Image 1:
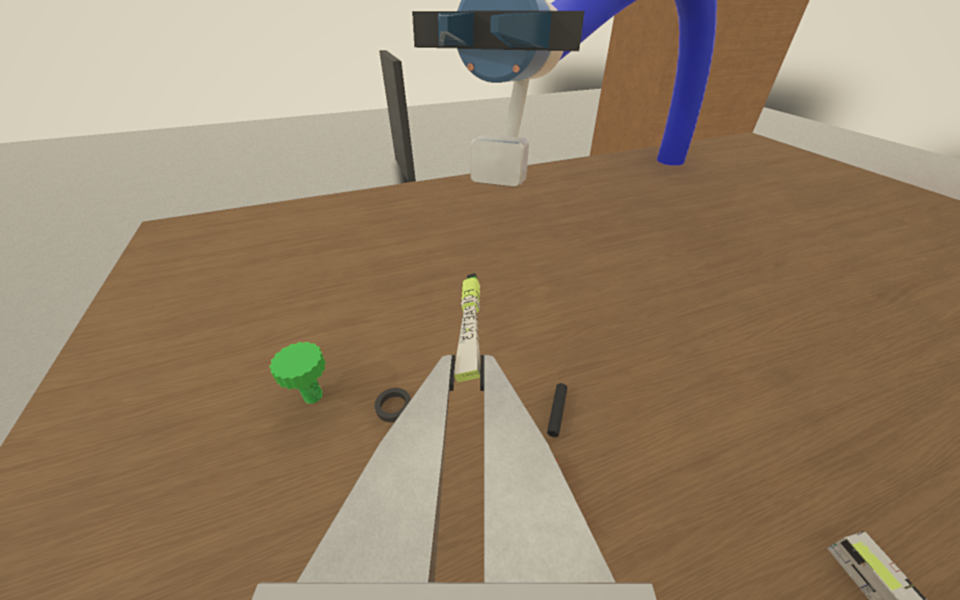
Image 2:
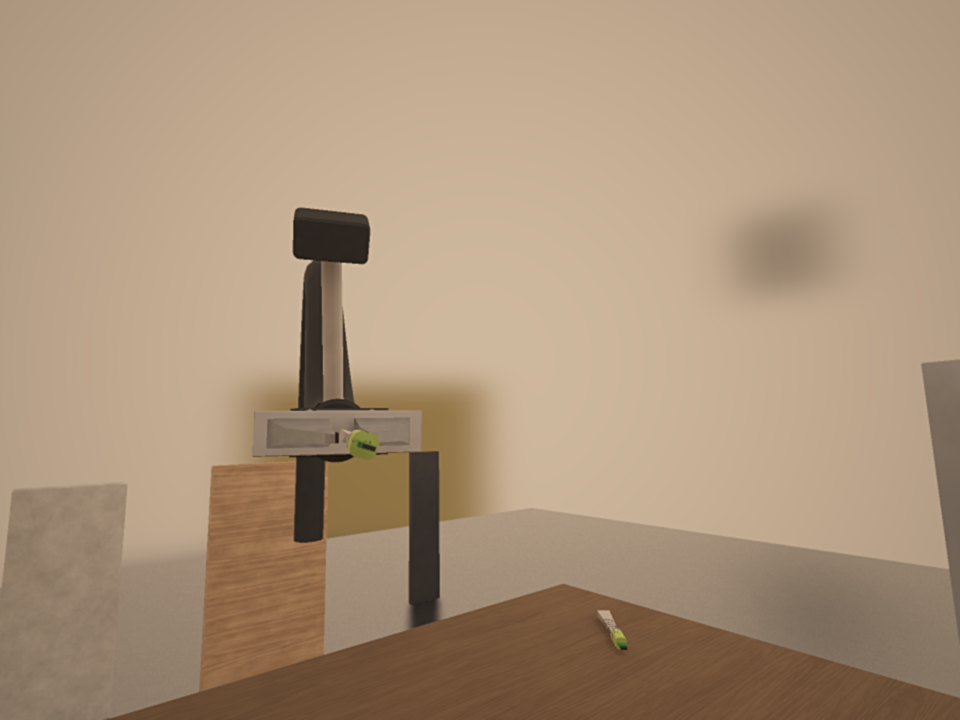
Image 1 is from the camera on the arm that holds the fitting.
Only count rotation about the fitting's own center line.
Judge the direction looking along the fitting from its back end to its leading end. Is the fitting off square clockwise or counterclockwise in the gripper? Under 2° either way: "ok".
Counterclockwise
